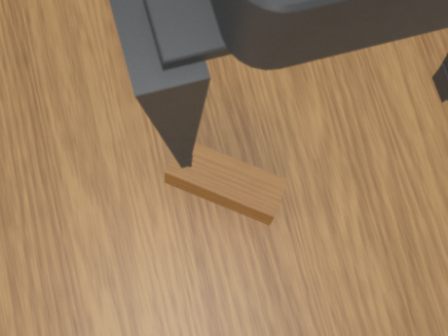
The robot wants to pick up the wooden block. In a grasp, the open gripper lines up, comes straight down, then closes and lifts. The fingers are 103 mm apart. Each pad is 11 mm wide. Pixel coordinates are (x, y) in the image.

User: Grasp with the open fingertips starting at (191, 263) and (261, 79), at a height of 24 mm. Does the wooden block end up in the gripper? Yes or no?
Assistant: No
